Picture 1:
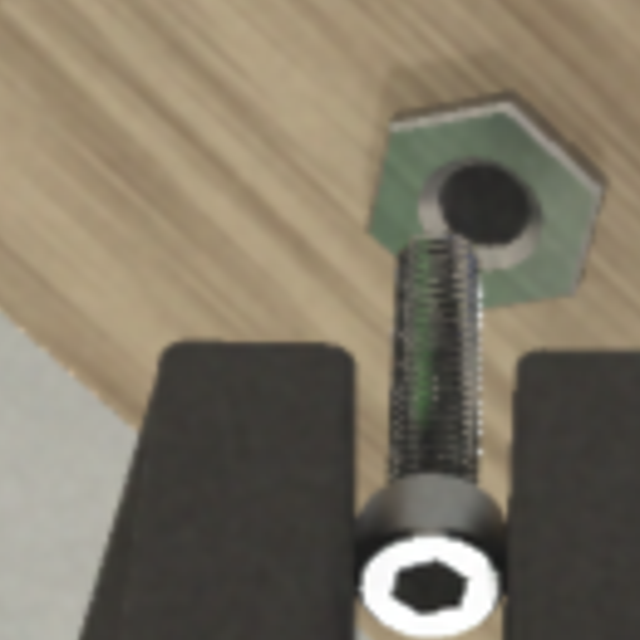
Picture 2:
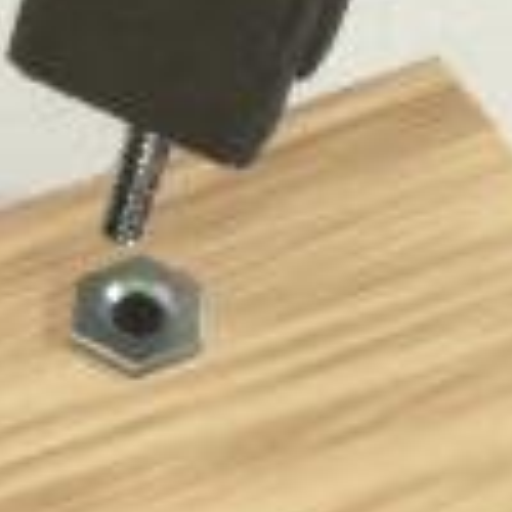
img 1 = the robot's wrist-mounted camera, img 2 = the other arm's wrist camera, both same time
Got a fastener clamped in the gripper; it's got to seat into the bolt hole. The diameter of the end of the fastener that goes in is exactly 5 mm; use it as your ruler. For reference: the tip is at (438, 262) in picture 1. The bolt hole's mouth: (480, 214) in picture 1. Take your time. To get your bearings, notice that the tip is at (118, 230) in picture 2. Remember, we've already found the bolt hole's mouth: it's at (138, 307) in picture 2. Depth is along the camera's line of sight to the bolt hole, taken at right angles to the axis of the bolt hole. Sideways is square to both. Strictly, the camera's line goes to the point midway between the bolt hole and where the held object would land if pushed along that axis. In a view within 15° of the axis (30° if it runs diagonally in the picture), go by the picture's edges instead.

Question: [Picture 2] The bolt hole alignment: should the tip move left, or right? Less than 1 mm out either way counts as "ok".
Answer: Right

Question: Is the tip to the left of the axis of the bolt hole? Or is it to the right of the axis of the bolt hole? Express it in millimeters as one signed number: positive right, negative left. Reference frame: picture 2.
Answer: -2.3

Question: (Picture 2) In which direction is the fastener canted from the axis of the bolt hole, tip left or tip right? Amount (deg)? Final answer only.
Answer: Left, 13 degrees

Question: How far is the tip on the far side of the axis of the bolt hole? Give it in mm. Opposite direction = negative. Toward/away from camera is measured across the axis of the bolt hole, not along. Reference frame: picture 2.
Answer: 1.0

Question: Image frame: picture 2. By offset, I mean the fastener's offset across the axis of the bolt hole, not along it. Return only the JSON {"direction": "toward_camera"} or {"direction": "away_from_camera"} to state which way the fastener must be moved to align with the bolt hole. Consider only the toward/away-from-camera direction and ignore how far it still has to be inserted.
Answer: {"direction": "toward_camera"}

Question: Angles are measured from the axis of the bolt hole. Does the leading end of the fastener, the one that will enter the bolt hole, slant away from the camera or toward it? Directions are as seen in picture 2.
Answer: toward
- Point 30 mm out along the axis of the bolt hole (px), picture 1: (341, 480)
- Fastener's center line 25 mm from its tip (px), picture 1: (430, 566)
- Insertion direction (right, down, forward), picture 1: [0.23, -0.46, 0.86]
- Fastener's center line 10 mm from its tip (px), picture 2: (143, 152)
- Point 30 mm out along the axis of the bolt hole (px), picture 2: (147, 102)
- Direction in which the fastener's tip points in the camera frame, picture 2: [-0.25, 0.78, 0.58]
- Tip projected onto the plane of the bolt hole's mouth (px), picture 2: (116, 299)
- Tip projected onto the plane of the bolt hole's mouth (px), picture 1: (483, 178)

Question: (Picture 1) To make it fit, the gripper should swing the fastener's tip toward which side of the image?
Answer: Right
